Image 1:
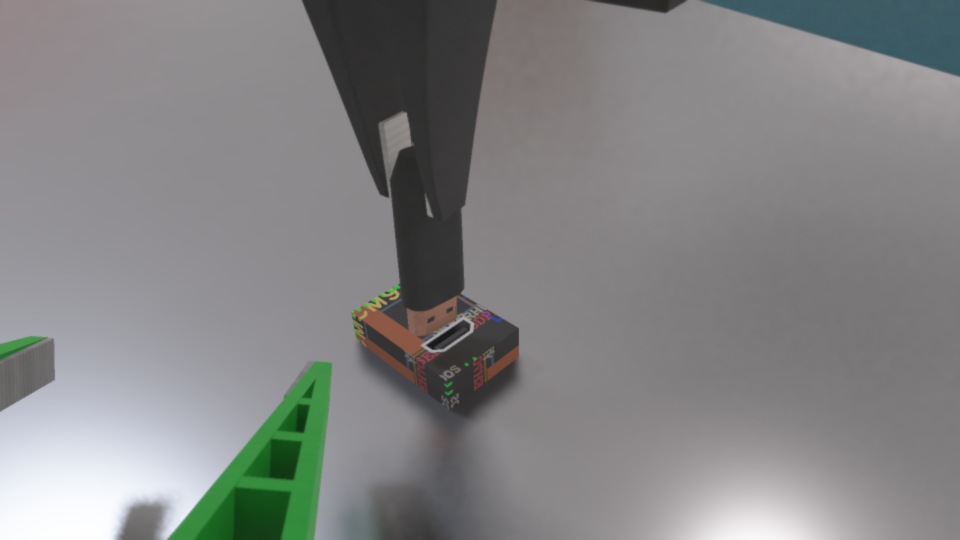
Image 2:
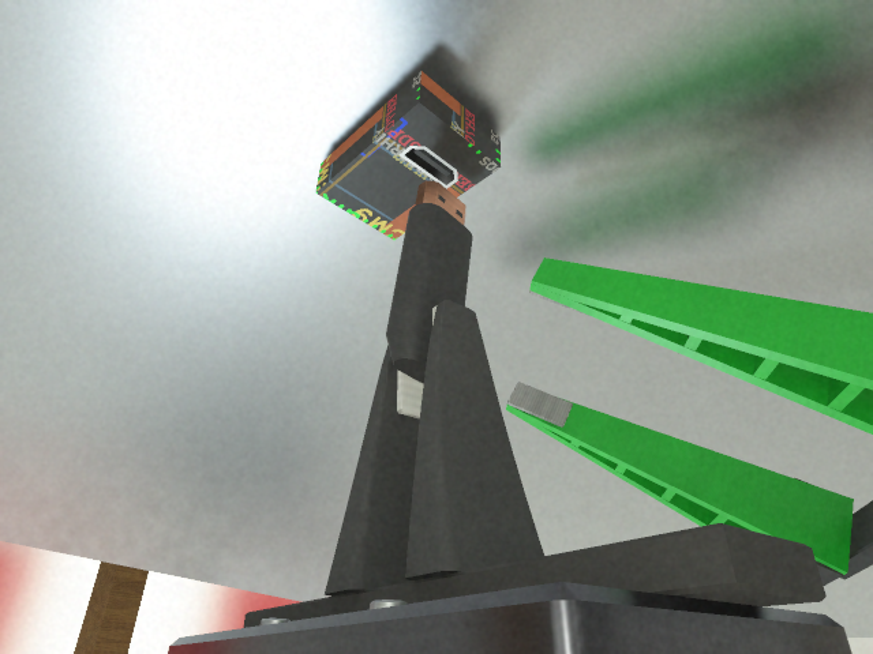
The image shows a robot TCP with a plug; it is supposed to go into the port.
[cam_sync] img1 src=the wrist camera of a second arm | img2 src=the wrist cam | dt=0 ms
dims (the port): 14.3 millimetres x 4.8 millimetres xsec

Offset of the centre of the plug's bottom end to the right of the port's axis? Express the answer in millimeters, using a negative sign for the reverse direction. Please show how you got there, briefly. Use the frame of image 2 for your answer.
Tip at (445, 197), port at (432, 165)
Gap along the axis ≈ 7.1 mm
Pushed straight in, it lands at (446, 175)
Its miss has a component of 14.5 px right
Scale that way ≈ 4.06 px/mm
Offset = 14.5 / 4.06 = 3.6 mm
Answer: 3.6
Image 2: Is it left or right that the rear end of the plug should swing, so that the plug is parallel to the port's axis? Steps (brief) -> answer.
Tip at (445, 197)
30 mm back along its center line: (430, 298)
If it were straight, that would be at (442, 300)
The difference has a component of 11.7 px left
At about 4.6 px/mm, that's 11.7 / 4.6 = 2.5 mm
Its rear end leans asin(2.5 / 30) = 5° that way, so its tip points right
Answer: right
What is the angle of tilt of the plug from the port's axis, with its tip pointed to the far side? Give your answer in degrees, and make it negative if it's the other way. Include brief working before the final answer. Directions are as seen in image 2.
Tip at (445, 197)
30 mm back along its center line: (430, 298)
If it were straight, that would be at (442, 300)
The difference has a component of 0.9 px to the near side
At about 2.53 px/mm, that's 0.9 / 2.53 = 0.4 mm
Its rear end leans asin(0.4 / 30) = 1° that way, so its tip points to the far side
Answer: 1
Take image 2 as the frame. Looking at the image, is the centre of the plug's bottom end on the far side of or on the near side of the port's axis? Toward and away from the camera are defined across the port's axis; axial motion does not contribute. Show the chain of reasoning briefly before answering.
Image 2: tip at (445, 197), port at (432, 165)
Image 1: tip at (435, 324), port at (450, 336)
Let g be the gap along the axis, d the offset away from image 2's camera, and s the offset to the right in image 2
s ≈ 3.6 mm
In image 2 it looks 7.2 mm out along the axis: 0.7 g + 0.72 d - 0.01 s = 7.2
In image 1 it looks -3.6 mm across the axis (right is positive): -0.99 d - 0.13 s = -3.6
Solving: g = 7.1 mm, d = 3.2 mm
Answer: far side
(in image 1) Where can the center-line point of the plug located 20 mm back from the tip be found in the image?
(431, 257)
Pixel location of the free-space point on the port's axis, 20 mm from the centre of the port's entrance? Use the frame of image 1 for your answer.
(445, 276)
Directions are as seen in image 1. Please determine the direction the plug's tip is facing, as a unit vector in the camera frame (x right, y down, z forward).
[0.02, 0.86, 0.50]
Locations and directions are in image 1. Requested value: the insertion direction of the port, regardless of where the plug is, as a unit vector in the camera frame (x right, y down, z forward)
[0.04, 0.82, 0.58]
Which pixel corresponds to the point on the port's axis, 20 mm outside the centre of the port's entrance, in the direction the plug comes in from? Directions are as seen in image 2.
(429, 229)
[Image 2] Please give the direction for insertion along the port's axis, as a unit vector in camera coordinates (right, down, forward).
[0.04, -0.86, 0.50]
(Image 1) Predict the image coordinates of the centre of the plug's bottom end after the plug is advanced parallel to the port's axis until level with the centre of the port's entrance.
(437, 345)
